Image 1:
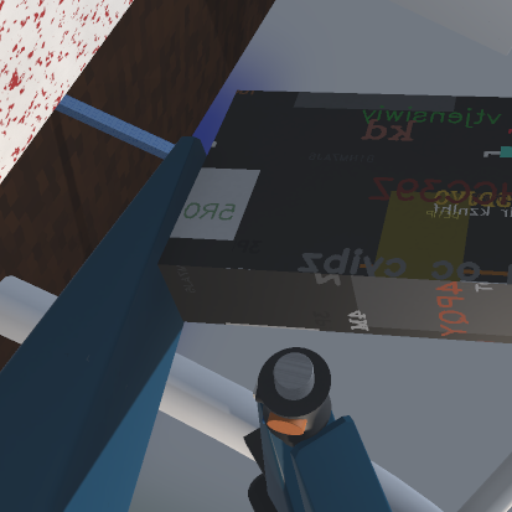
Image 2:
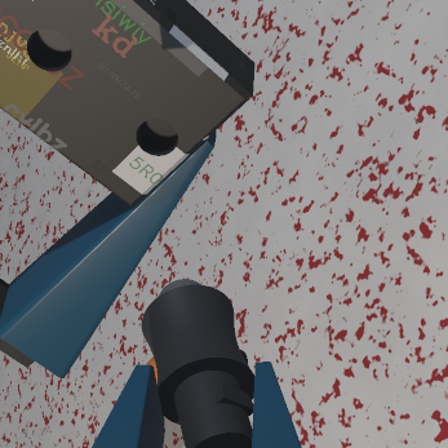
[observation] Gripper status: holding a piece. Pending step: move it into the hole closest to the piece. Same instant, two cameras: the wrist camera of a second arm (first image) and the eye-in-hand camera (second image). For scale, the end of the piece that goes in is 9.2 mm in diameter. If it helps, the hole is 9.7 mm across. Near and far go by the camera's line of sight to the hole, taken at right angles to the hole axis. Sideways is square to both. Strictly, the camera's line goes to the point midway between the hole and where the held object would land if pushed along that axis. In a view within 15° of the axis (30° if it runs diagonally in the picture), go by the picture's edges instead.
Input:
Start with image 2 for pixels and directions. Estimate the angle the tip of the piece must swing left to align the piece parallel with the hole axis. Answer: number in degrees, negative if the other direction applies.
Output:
-14

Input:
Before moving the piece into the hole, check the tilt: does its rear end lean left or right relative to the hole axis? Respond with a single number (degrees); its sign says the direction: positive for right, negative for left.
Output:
14

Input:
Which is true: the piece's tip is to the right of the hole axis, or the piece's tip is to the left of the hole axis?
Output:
right

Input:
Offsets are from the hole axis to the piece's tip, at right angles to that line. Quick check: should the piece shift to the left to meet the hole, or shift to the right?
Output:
It should shift to the left.

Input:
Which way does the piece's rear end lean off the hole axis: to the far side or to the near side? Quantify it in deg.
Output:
near side, 2°

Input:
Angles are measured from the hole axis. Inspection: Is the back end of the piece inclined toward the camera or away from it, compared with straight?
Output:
The back end is inclined 2° toward the camera.

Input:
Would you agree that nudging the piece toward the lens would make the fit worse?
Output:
Yes

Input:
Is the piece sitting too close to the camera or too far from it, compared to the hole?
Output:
Too close
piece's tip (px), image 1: (293, 370)
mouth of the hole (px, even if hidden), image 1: (267, 238)
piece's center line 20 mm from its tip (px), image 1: (296, 401)
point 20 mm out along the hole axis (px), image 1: (288, 305)
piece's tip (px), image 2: (181, 296)
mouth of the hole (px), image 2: (157, 137)
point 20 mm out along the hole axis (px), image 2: (147, 188)
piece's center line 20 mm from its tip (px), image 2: (201, 373)
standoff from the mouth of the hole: 0.0543 m
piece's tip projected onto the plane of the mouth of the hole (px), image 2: (201, 137)
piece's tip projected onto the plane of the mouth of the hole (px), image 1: (240, 207)
